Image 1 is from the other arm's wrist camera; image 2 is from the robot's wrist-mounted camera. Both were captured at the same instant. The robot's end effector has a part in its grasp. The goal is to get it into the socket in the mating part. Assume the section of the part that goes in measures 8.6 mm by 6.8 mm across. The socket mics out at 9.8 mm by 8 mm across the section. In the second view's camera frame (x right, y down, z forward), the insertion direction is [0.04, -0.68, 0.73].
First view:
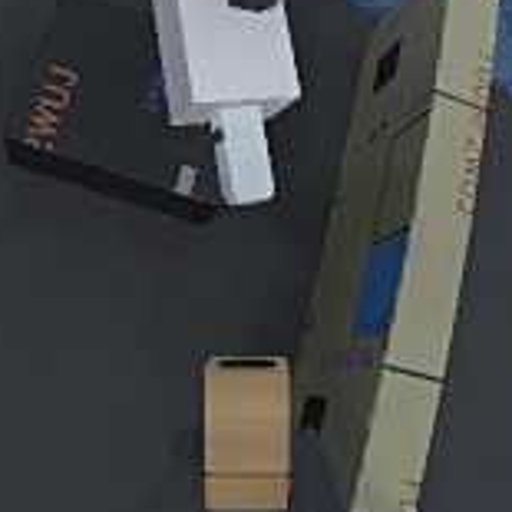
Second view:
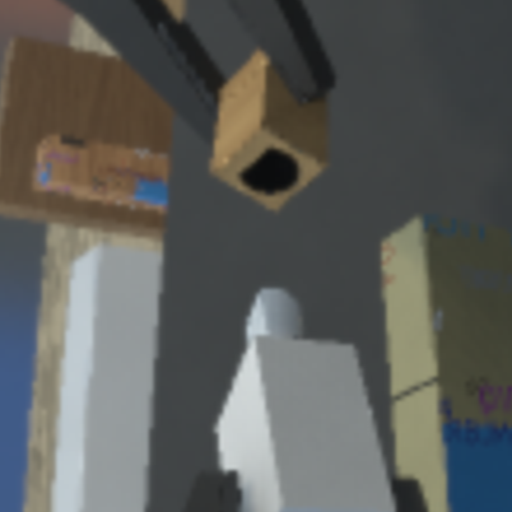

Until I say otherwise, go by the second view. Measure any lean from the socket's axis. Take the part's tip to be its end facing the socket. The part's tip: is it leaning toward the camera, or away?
away

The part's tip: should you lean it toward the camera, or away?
toward

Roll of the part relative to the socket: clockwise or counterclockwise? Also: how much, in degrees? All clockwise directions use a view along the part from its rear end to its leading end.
Counterclockwise, 21 deg

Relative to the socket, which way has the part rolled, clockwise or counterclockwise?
Counterclockwise

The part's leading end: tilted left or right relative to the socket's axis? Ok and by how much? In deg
Left, 10 deg

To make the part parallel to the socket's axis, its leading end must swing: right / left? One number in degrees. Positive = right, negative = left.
10

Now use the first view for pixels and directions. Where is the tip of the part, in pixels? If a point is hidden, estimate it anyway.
(249, 201)

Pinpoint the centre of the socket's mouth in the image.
(246, 363)

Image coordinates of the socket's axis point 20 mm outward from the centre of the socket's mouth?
(246, 242)

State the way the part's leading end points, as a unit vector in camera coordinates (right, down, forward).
[0.17, 0.98, -0.09]

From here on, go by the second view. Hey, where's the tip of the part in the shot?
(268, 305)

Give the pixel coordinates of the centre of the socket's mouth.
(268, 171)

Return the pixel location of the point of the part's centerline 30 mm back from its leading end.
(299, 475)

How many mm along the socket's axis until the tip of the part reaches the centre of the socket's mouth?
27 mm

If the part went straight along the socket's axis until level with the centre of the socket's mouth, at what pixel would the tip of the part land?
(276, 179)

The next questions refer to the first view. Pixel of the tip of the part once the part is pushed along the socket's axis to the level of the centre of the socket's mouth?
(249, 361)

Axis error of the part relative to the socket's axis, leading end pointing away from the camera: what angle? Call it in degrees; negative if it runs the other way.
-5
